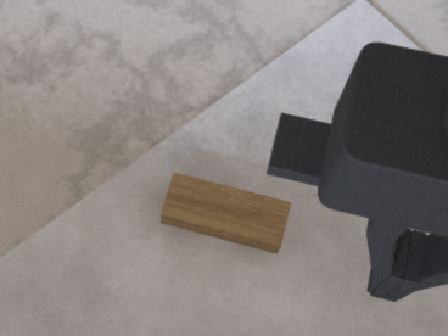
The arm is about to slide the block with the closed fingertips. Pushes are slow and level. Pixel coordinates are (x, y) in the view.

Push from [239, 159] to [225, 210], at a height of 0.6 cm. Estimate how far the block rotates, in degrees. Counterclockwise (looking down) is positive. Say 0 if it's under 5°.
0
